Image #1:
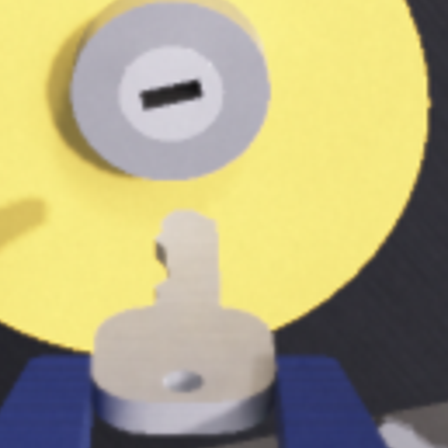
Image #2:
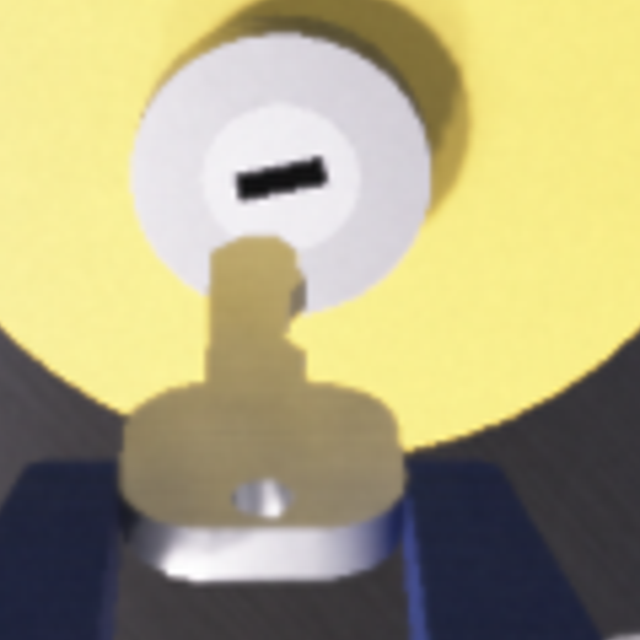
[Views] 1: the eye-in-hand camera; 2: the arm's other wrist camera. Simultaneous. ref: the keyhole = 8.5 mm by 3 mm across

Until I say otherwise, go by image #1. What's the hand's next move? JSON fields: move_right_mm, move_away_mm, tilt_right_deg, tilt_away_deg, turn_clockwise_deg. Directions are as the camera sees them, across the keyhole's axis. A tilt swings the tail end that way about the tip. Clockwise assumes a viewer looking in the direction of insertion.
{"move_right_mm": -0.9, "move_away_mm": -4.3, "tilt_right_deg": 1, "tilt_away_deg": 4, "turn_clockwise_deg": -13}
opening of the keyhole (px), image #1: (171, 94)
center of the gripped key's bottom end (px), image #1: (183, 220)
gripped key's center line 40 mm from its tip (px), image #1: (183, 403)
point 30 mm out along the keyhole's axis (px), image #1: (175, 206)
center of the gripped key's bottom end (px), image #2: (262, 248)
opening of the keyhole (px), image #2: (281, 179)
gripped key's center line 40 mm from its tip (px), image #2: (262, 531)
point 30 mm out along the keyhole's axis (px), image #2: (274, 317)
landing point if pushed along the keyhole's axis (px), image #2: (269, 135)
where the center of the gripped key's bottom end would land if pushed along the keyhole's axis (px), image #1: (179, 122)
